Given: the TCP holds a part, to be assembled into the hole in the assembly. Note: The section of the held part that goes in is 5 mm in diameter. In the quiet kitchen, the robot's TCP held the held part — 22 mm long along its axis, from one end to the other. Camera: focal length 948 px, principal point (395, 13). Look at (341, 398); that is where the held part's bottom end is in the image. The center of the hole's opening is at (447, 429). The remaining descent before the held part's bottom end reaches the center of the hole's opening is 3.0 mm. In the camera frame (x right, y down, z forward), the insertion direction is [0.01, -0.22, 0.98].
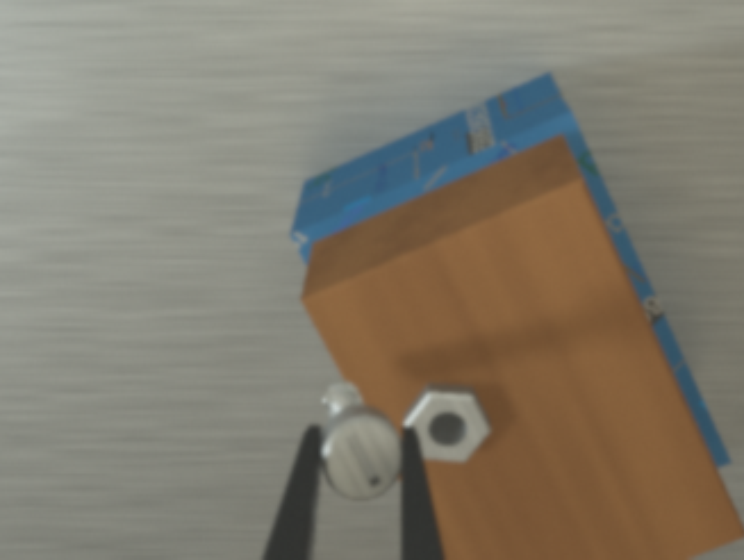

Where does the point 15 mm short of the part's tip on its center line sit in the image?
(356, 438)

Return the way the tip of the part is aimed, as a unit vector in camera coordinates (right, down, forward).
[-0.17, 0.08, 0.98]

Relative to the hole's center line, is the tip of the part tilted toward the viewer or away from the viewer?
away

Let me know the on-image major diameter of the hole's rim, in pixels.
39

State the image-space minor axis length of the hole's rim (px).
34

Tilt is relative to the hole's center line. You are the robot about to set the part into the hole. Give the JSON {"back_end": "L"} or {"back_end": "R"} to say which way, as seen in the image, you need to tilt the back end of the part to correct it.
{"back_end": "L"}

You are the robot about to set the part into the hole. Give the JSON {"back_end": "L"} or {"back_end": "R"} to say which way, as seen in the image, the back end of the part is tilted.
{"back_end": "R"}

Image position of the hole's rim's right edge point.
(467, 429)

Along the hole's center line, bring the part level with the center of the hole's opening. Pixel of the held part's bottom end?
(343, 385)

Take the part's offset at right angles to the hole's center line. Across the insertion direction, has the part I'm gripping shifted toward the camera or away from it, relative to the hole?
It has shifted toward the camera.

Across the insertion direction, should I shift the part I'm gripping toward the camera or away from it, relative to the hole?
I should shift it away from the camera.
